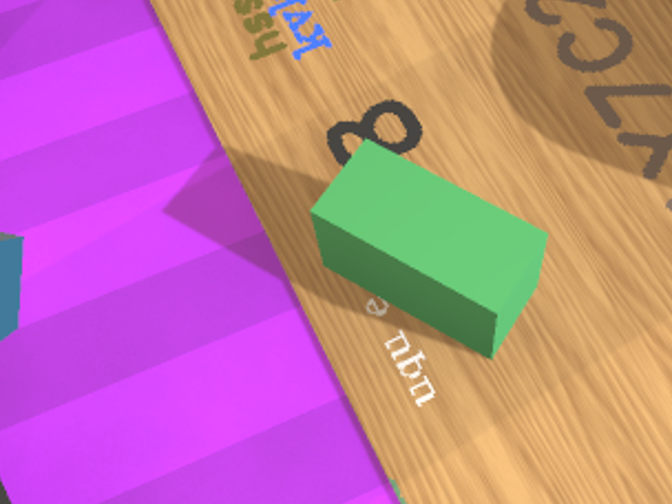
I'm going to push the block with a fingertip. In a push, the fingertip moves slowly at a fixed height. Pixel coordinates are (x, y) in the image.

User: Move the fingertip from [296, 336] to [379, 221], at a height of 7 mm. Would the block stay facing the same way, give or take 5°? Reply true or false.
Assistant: false

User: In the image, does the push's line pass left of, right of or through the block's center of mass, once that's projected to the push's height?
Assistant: Left of it

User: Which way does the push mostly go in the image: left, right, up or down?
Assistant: up
